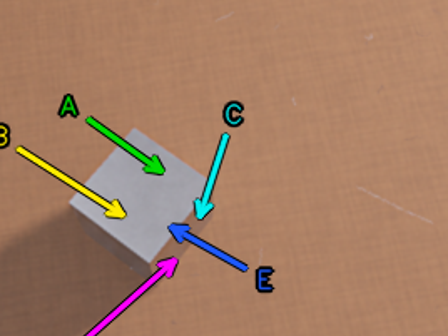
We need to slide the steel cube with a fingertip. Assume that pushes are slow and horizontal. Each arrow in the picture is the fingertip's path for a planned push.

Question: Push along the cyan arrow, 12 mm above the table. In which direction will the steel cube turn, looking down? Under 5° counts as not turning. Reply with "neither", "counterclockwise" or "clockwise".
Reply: clockwise
